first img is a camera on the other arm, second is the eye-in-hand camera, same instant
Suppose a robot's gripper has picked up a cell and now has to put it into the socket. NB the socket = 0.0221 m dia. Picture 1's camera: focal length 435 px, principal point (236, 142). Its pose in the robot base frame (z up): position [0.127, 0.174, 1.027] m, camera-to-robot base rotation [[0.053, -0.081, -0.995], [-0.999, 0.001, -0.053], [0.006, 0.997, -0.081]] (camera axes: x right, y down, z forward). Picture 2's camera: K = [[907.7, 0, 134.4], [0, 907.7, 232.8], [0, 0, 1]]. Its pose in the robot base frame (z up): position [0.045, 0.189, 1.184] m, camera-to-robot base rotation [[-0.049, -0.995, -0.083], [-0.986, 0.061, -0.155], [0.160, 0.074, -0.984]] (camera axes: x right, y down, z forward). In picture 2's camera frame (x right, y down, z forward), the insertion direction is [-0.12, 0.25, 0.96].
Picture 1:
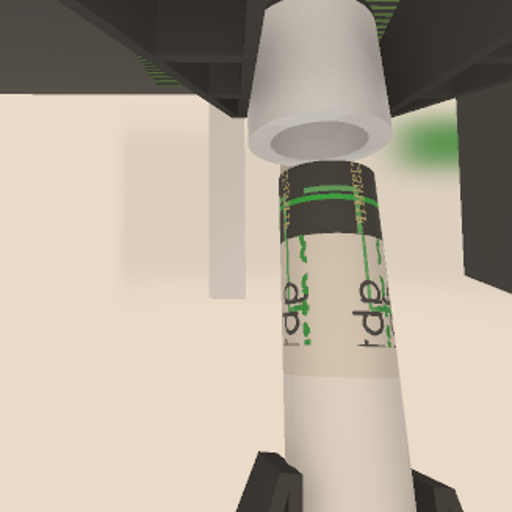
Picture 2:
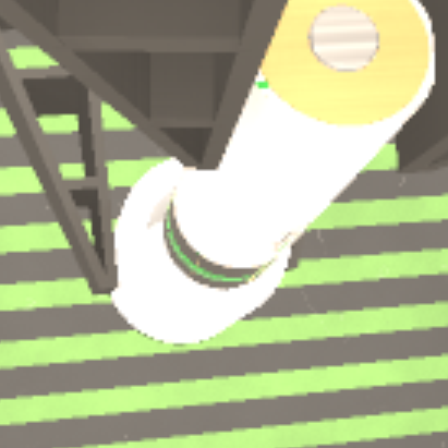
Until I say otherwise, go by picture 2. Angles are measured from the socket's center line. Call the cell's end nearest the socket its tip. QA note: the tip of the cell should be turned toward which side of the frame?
Left
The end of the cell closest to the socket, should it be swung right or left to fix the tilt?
It should be swung left.
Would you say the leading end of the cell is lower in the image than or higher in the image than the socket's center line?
lower
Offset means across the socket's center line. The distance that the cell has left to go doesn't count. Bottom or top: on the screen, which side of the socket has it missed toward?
bottom
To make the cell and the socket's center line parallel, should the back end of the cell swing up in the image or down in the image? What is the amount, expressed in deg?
2° down
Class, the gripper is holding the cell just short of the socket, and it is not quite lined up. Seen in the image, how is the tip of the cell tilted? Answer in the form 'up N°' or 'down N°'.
down 2°
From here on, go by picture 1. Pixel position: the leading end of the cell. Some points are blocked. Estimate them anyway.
(325, 177)
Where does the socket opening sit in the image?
(318, 142)
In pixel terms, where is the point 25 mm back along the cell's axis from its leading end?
(334, 294)
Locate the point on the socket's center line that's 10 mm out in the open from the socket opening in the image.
(322, 184)
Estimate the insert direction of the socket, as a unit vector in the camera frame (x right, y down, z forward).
[0.00, -0.92, 0.40]
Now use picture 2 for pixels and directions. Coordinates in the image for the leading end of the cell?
(221, 231)
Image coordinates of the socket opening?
(205, 236)
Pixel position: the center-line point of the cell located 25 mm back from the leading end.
(250, 185)
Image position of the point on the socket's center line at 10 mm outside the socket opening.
(216, 222)
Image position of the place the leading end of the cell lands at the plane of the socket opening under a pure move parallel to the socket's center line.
(212, 242)
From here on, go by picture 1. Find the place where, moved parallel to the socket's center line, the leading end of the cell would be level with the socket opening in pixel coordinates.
(322, 144)
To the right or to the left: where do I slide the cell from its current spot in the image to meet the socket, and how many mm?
To the left, 0.9 mm
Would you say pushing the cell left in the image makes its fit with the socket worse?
No
